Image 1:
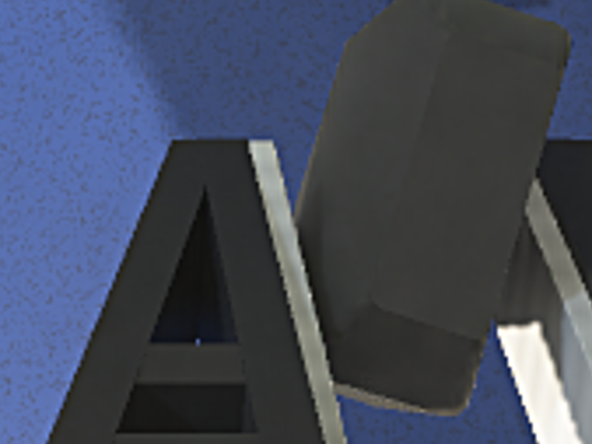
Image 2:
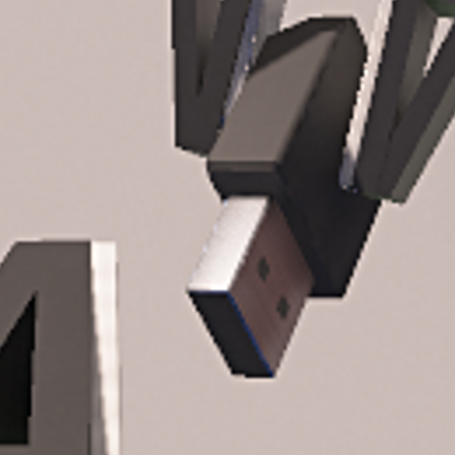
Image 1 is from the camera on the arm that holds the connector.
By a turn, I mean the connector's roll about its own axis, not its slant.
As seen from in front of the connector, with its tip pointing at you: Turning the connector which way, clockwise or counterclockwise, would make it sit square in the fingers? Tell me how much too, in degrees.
Clockwise, 19°
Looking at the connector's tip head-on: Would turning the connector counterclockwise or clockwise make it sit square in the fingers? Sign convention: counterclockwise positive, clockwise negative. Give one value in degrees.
-19
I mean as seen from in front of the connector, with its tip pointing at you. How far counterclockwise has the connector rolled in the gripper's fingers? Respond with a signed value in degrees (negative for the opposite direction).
19
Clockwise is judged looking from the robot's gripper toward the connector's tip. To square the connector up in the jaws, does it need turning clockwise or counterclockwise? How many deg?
Counterclockwise, 19°
